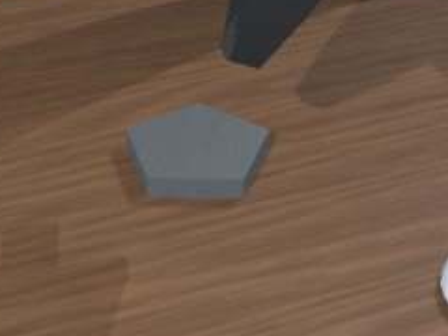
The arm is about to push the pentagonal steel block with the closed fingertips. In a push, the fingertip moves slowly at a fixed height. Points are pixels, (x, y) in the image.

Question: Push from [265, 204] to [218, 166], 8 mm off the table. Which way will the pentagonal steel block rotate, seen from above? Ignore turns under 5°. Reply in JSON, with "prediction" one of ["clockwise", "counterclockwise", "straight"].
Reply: {"prediction": "straight"}
